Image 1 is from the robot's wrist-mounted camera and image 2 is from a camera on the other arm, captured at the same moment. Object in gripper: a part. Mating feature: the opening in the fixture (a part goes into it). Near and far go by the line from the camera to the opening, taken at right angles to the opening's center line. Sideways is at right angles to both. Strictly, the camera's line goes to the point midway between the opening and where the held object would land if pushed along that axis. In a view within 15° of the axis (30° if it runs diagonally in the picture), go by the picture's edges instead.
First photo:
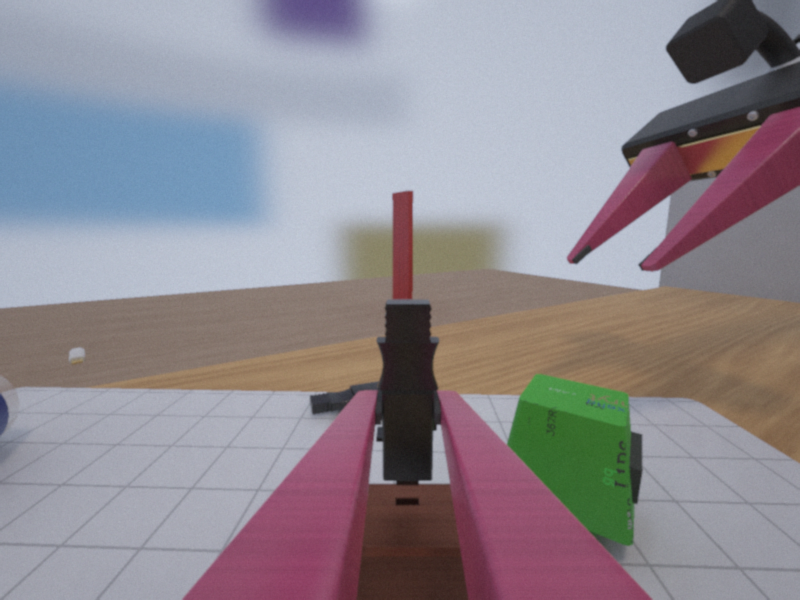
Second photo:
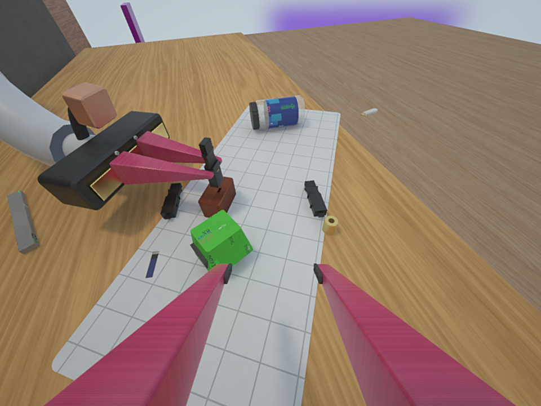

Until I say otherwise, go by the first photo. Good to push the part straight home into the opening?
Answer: Yes. It's lined up and straight, so slide it straight in.
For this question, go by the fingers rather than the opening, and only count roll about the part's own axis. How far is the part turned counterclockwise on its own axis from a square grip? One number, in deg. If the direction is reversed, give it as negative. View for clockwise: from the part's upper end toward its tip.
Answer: 0.0
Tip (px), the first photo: (407, 482)
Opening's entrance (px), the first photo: (407, 501)
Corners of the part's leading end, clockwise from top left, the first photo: (396, 480), (417, 480), (418, 485), (396, 485)
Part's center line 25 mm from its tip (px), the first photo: (407, 418)
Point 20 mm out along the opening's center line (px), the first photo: (407, 451)
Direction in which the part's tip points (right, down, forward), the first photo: [0.00, 0.98, 0.18]
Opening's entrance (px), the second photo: (219, 190)
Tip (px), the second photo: (218, 185)
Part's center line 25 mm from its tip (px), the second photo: (213, 171)
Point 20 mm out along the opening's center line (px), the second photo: (215, 178)
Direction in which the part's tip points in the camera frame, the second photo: [0.03, 0.65, 0.76]
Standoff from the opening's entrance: 7.6 mm
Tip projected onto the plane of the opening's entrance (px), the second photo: (219, 190)
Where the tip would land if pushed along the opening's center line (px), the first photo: (407, 501)
